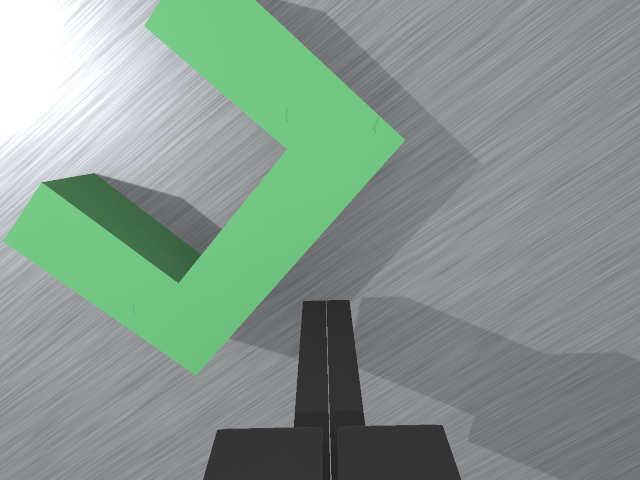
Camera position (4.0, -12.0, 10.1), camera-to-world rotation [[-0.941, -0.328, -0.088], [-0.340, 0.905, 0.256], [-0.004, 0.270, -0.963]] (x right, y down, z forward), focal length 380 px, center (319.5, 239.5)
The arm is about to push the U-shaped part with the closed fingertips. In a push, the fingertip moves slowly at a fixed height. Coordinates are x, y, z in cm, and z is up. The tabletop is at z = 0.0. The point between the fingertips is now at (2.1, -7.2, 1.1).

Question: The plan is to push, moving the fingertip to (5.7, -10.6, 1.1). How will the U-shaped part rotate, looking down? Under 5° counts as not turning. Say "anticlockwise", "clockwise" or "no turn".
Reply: anticlockwise
